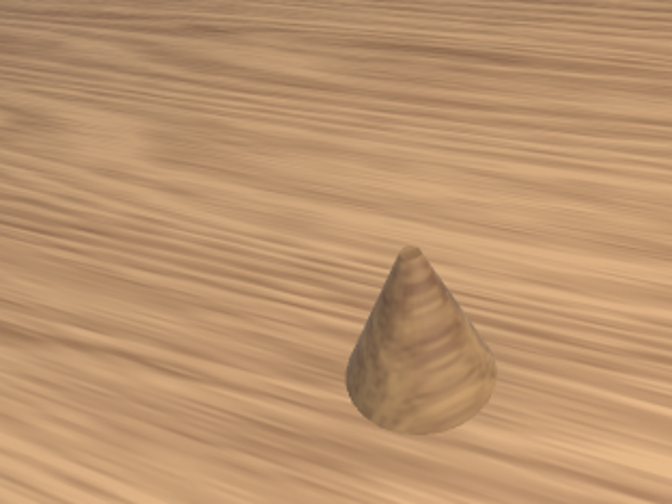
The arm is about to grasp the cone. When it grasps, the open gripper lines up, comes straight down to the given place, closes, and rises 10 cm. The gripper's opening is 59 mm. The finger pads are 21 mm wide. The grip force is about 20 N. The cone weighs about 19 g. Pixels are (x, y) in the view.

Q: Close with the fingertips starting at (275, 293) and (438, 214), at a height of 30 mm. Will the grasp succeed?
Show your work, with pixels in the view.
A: Way in: clear.
Between the pads: nothing. They close 7 mm to the side of it.
Answer: No.
